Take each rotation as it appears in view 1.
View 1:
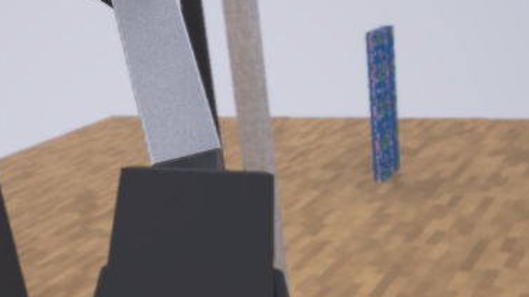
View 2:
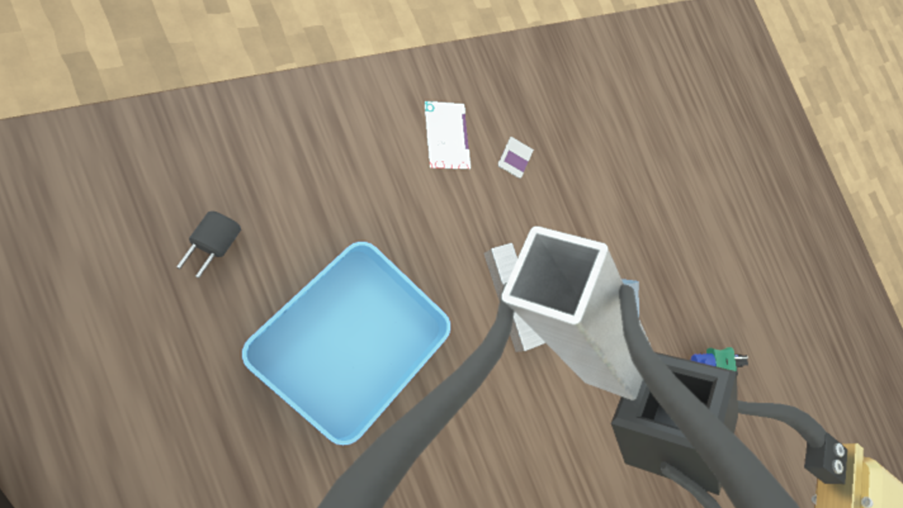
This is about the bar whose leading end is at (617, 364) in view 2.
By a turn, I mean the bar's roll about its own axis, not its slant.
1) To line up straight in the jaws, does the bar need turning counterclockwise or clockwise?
clockwise
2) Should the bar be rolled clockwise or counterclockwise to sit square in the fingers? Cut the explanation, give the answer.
clockwise
